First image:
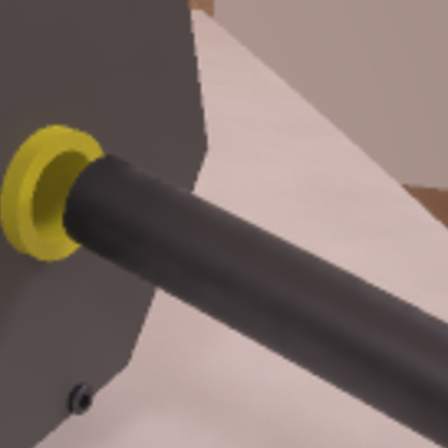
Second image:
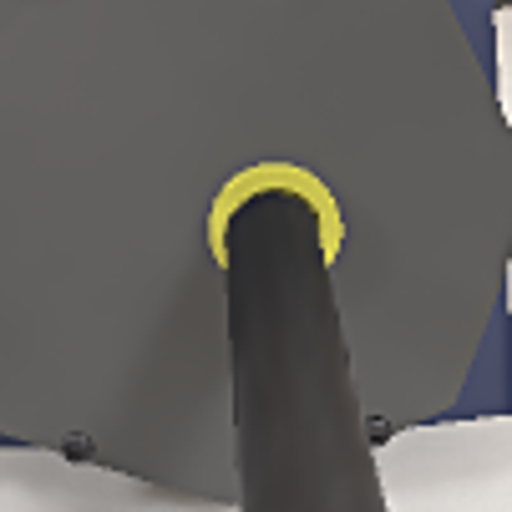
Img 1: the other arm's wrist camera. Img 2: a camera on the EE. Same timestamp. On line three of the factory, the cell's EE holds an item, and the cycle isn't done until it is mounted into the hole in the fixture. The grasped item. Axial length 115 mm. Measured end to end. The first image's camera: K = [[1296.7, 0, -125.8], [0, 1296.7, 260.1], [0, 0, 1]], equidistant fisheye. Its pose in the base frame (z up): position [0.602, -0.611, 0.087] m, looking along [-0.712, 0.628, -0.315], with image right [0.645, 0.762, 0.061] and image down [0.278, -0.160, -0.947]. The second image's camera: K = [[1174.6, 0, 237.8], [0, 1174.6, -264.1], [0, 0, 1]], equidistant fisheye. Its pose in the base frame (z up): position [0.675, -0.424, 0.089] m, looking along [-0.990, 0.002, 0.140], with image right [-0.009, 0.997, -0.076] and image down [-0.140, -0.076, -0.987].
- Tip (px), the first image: [94, 199]
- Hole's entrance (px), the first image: [63, 196]
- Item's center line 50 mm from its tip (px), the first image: [313, 313]
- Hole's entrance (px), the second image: [275, 231]
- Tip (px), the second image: [271, 235]
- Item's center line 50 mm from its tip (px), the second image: [290, 367]
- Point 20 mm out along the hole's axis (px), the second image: [277, 261]
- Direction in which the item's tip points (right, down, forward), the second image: [-0.03, -0.01, 1.00]
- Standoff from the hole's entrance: 8.5 mm
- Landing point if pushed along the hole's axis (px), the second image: [270, 223]
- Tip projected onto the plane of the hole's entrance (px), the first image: [61, 188]
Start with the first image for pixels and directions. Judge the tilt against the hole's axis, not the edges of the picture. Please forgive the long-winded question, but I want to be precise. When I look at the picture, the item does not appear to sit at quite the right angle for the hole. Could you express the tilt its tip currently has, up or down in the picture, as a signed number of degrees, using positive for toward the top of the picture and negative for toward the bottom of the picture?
+8°
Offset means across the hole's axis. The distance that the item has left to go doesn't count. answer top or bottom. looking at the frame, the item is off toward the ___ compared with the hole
top
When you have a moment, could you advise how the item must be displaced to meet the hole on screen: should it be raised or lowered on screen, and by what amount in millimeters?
Lowered, 1.4 mm
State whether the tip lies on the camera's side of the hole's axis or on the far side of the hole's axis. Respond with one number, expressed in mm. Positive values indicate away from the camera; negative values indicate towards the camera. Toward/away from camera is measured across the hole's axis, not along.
-1.4
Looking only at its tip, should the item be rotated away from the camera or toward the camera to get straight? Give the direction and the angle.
Away from the camera, 5°
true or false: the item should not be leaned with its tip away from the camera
false
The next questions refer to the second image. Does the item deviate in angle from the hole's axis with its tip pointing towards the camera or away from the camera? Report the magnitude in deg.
Towards, 9°
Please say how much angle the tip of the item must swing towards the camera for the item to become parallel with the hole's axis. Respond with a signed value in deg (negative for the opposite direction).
-9
